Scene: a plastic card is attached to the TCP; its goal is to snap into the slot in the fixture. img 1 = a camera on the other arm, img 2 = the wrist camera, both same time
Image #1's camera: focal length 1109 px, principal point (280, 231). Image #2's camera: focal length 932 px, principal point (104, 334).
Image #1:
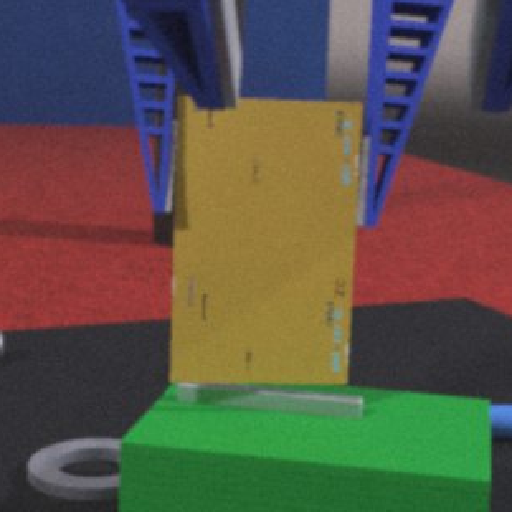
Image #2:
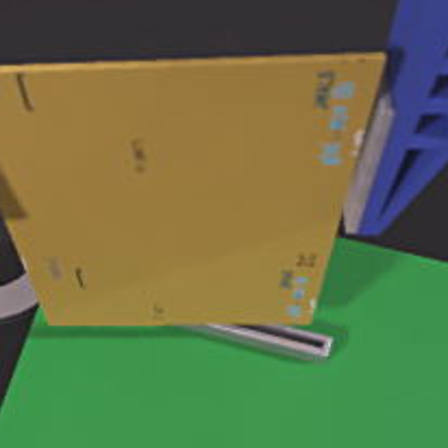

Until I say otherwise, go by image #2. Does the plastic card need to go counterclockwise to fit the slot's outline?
No
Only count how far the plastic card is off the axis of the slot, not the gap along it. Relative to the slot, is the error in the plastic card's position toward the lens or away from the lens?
Toward the lens
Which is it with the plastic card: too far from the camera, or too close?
Too close to the camera, 3.9 mm.
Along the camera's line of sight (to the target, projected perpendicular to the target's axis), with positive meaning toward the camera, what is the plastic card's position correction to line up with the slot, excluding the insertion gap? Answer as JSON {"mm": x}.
{"mm": -3.9}
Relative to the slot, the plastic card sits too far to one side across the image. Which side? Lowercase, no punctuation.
left
